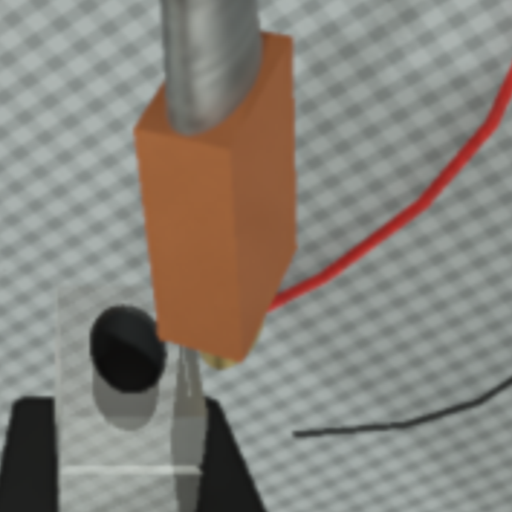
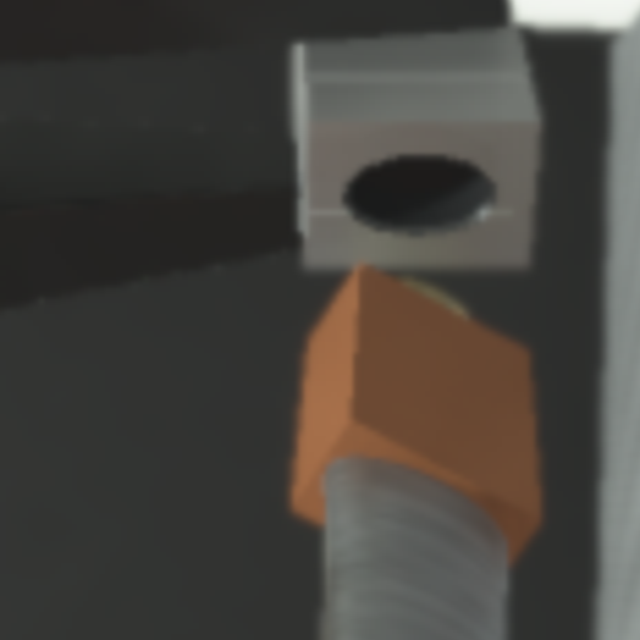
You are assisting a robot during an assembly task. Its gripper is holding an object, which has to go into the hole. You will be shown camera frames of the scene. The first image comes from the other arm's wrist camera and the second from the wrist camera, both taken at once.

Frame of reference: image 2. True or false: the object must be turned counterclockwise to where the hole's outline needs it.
True

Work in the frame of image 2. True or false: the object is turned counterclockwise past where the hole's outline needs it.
False

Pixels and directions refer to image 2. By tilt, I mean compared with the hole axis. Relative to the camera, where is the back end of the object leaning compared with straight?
Toward the camera

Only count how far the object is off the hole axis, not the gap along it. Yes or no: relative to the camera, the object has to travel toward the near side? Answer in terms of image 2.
Yes

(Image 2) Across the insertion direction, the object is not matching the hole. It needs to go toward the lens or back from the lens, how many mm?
Toward the lens, 9.5 mm.

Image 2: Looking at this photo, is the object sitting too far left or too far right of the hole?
It's sitting too far left.

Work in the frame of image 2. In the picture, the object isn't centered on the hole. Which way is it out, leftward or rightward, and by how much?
Leftward, 1.3 mm

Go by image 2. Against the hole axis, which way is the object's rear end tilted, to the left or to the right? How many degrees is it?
left, 3°

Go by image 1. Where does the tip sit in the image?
[232, 331]

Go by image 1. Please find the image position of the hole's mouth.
[127, 347]

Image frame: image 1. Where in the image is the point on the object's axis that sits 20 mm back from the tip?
[221, 172]

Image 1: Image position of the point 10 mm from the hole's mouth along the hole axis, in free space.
[133, 266]

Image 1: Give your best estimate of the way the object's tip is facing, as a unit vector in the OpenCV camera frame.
[0.15, 0.76, 0.63]

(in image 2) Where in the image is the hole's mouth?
[420, 195]

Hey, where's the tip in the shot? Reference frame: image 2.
[418, 314]

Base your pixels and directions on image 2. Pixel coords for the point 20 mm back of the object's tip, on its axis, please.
[417, 442]

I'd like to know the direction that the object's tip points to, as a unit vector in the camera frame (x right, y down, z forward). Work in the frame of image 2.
[0.09, -0.37, 0.92]

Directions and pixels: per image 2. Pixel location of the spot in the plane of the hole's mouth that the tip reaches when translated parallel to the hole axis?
[417, 301]

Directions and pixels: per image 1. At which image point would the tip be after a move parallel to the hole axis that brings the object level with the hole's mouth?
[230, 346]

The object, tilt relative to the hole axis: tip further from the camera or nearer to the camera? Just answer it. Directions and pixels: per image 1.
further

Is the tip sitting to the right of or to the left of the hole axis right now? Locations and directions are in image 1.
right
